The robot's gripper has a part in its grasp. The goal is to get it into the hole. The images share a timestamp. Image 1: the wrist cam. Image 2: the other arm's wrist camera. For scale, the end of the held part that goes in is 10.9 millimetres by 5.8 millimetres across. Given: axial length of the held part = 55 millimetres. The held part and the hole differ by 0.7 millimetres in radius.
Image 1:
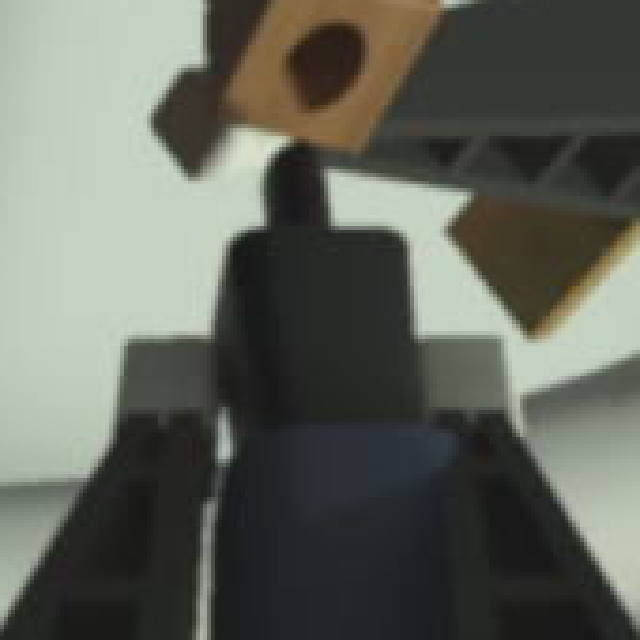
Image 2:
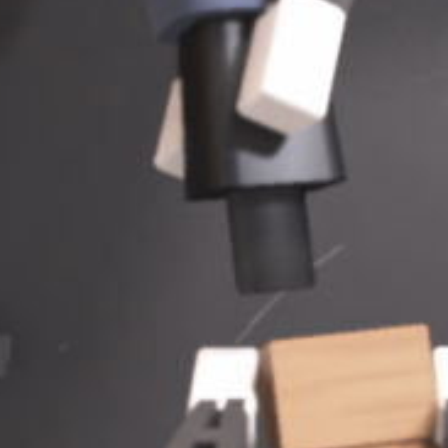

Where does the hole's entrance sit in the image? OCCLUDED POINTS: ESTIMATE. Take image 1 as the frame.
(322, 68)
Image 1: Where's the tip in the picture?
(292, 176)
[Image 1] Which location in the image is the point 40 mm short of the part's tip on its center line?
(342, 555)
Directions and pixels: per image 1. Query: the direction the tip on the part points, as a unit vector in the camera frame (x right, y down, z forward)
[-0.12, -0.84, 0.53]
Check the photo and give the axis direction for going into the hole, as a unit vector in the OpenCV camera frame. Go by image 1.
[-0.07, -0.83, 0.55]
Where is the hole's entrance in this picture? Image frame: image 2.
(338, 337)
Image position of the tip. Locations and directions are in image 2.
(276, 291)
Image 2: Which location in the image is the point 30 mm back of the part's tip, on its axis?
(250, 60)
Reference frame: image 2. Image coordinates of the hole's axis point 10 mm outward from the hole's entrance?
(329, 261)
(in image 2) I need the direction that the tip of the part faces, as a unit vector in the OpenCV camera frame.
[0.11, 0.99, 0.07]
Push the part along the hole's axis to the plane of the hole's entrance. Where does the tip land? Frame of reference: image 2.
(283, 343)
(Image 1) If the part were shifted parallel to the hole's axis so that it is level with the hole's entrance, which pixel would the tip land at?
(288, 119)
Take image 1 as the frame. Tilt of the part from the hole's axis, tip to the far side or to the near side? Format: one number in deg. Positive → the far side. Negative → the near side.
-1
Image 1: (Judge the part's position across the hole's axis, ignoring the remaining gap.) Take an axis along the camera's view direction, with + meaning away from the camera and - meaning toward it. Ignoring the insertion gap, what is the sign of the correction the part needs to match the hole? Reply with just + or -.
-
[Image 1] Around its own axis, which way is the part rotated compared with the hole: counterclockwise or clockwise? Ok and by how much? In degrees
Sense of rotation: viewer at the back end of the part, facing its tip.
Counterclockwise, 13°
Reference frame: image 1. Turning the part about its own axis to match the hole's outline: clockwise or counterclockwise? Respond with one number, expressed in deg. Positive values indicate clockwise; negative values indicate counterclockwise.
13
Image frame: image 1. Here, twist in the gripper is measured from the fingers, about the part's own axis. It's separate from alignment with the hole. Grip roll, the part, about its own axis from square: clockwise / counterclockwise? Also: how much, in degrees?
Clockwise, 9°
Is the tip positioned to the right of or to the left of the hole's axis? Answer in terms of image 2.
Left
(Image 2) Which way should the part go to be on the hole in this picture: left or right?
right
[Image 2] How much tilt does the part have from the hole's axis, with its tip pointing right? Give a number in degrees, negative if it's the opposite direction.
0
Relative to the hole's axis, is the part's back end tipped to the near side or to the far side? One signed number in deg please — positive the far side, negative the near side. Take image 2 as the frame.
-3
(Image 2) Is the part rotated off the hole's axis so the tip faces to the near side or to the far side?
Far side
